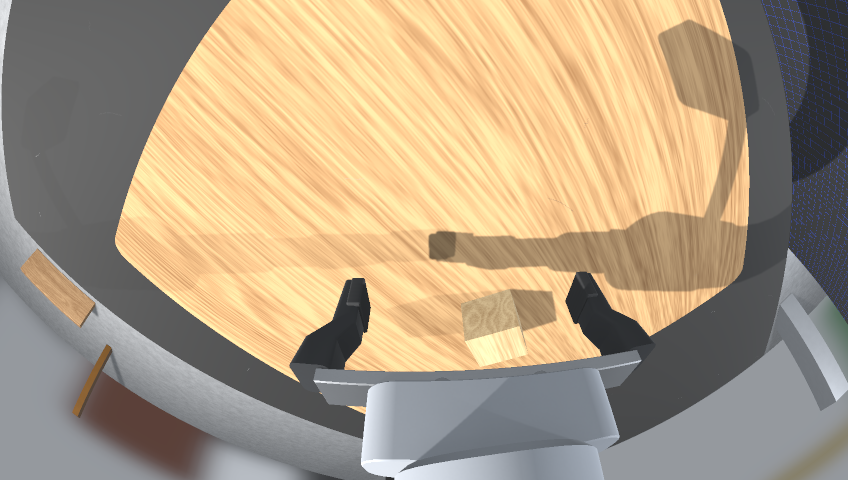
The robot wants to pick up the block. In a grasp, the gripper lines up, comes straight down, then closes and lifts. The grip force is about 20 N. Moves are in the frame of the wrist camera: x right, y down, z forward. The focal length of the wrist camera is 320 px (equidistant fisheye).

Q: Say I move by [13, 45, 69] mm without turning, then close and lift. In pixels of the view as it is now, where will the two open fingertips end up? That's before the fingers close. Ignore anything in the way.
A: [405, 340] and [541, 333]

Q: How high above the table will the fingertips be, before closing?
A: 13 mm

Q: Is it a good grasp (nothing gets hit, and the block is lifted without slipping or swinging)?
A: Yes
